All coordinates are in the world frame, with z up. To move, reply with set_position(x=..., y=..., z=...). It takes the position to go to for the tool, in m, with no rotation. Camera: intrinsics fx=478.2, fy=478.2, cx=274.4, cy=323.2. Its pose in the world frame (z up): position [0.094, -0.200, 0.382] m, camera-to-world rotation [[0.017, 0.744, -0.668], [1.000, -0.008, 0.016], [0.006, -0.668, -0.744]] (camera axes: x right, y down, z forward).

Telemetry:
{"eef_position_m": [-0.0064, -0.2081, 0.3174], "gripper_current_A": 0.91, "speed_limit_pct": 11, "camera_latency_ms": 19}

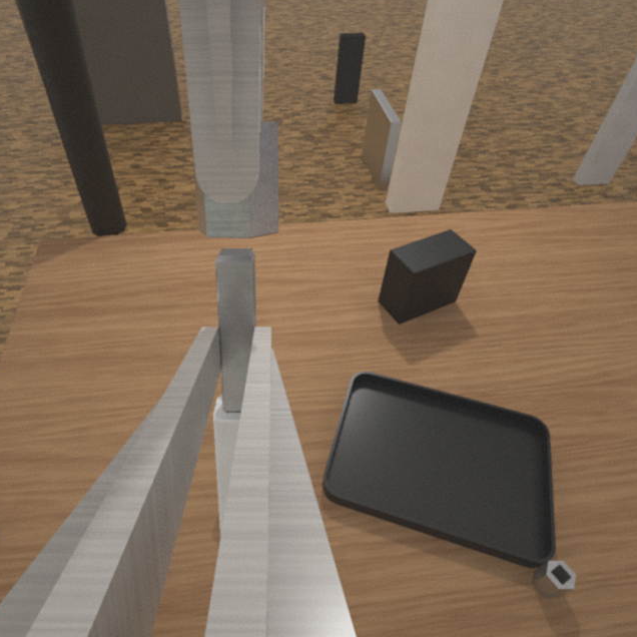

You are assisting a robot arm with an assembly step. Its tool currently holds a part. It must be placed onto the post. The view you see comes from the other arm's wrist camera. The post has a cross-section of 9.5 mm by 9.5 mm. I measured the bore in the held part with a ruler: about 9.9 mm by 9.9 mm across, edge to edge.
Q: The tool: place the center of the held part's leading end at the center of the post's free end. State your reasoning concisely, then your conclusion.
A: Now at [-0.0064, -0.2081, 0.3174]
Move by [0.0012, -0.0008, -0.0052]
x: -0.0064 + 0.0012 = -0.0052
y: -0.2081 - 0.0008 = -0.2089
z: 0.3174 - 0.0052 = 0.3122
Answer: set_position(x=-0.0052, y=-0.2089, z=0.3122)
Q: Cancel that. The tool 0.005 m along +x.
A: set_position(x=-0.0014, y=-0.2081, z=0.3174)
